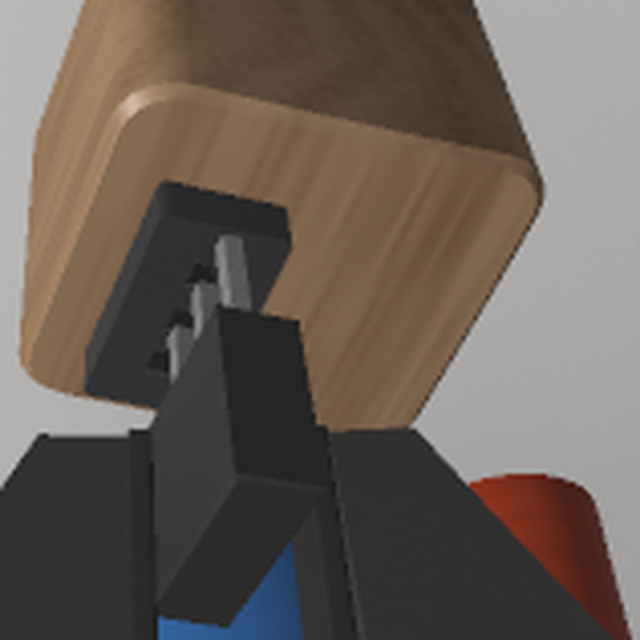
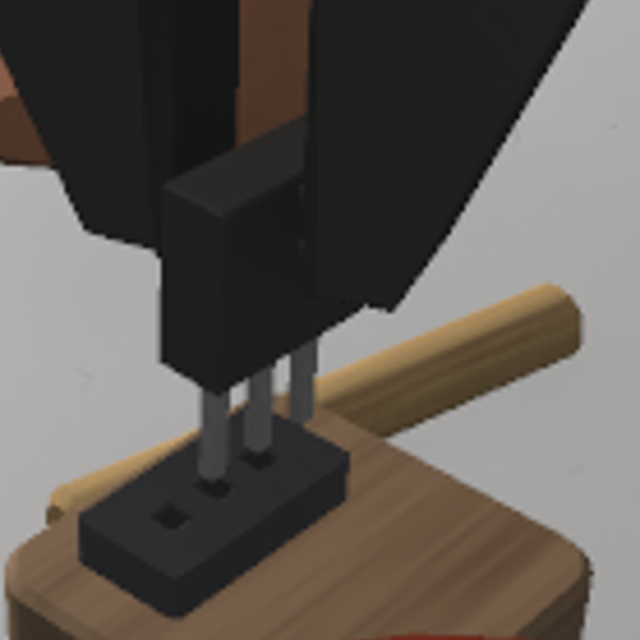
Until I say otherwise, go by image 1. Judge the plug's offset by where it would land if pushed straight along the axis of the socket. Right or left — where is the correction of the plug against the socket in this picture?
Left
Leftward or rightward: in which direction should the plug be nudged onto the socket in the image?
Leftward
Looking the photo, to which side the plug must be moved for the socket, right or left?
Left
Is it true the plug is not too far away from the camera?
Yes
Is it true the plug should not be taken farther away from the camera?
No
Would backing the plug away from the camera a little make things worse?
No
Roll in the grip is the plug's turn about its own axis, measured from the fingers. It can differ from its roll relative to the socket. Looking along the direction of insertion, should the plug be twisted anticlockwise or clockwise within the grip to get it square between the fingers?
anticlockwise
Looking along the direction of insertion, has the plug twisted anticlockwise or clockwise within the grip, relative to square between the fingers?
clockwise
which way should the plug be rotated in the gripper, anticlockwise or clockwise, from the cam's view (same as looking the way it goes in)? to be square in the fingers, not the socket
anticlockwise
